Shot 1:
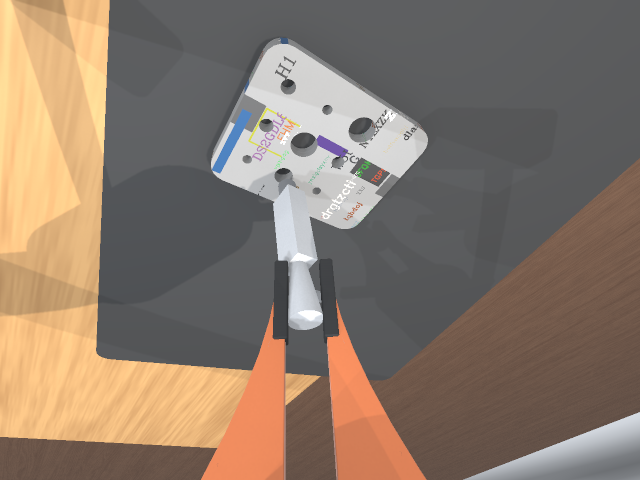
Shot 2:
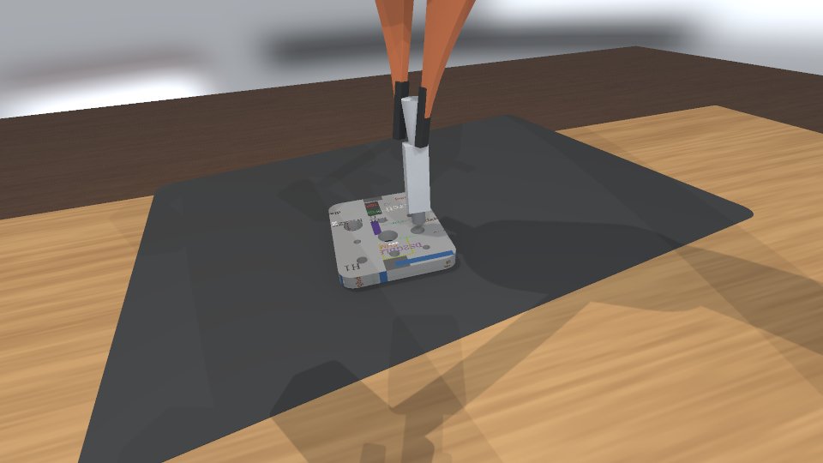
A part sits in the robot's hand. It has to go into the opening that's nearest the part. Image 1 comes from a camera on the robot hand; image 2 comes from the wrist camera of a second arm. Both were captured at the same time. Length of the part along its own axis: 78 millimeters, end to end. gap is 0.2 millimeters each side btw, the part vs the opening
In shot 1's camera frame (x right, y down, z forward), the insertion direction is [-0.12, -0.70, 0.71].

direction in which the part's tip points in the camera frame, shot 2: [0.05, 0.86, 0.52]
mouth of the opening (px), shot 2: (417, 230)
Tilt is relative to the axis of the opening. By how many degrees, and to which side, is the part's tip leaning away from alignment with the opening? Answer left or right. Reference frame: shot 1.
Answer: 2 degrees, left
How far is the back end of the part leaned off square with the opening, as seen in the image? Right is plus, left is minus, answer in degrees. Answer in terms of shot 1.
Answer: 2°
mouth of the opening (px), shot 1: (283, 175)
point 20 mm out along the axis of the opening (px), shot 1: (285, 200)
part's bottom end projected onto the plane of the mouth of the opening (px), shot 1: (286, 180)
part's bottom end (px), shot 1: (287, 185)
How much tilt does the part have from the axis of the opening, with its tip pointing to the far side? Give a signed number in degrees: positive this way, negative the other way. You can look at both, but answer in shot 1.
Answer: -2
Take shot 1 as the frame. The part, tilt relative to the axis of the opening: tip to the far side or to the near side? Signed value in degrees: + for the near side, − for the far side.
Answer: 2
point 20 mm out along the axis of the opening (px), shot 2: (416, 203)
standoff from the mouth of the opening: 5 mm
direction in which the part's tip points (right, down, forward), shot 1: [-0.15, -0.72, 0.68]
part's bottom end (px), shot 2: (418, 221)
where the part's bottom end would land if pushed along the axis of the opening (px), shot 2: (419, 227)
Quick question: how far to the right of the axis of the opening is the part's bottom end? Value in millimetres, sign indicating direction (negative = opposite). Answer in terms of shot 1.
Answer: 1
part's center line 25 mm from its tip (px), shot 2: (417, 187)
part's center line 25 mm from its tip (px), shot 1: (291, 219)
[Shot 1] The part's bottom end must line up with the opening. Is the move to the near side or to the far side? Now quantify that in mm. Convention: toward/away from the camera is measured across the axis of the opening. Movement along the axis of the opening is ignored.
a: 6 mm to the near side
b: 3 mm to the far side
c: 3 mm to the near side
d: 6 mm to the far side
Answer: c
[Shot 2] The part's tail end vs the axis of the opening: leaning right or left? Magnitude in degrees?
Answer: 0 degrees
